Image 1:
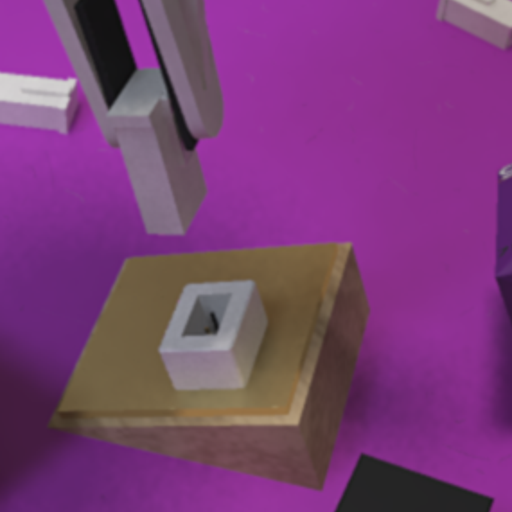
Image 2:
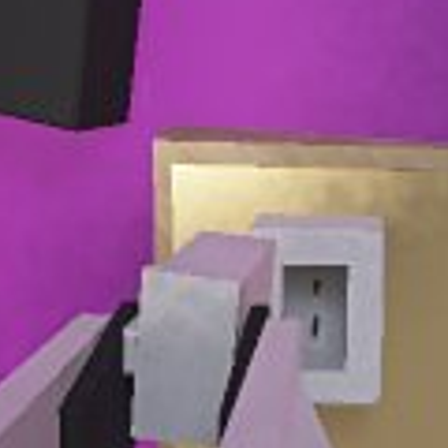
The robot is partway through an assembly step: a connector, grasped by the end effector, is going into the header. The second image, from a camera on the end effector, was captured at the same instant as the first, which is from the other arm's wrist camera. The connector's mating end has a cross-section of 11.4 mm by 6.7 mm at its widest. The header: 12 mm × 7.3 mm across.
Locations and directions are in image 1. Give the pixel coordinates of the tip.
(178, 214)

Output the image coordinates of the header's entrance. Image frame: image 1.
(207, 314)

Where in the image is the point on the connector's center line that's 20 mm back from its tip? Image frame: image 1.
(147, 108)

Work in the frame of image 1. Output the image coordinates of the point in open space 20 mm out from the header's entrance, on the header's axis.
(175, 229)

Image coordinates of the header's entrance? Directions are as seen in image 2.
(314, 318)

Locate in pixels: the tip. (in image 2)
(233, 297)

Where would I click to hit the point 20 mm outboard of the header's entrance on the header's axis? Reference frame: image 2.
(306, 365)

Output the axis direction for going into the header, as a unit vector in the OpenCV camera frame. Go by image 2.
[0.00, -0.29, 0.96]

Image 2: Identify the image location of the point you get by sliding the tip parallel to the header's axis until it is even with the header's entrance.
(258, 239)

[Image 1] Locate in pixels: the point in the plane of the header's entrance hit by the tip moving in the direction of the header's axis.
(225, 344)

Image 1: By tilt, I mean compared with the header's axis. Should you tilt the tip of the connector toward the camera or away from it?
toward

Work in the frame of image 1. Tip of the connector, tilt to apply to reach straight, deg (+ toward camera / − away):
2°

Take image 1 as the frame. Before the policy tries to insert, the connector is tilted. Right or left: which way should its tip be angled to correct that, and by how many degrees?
Right, 3 degrees

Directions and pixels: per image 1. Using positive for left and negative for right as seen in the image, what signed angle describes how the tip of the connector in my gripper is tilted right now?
3°

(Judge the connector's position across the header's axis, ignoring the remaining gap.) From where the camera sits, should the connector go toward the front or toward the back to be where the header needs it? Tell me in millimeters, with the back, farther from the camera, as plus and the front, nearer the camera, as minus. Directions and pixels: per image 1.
+10.5 mm

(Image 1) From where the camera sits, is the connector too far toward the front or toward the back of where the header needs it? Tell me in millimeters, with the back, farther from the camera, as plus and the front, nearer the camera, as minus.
-10.5 mm

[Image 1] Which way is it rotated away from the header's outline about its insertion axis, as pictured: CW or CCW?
CW

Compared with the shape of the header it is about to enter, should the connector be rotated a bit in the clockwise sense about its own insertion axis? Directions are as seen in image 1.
No

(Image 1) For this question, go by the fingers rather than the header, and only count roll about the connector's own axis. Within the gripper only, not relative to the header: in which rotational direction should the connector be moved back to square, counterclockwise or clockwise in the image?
Counterclockwise

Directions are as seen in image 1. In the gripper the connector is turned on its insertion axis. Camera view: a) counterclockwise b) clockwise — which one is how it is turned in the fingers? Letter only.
b

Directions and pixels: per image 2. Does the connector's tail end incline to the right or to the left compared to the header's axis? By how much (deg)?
Left, 4°

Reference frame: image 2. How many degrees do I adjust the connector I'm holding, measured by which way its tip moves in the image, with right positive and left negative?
-4°
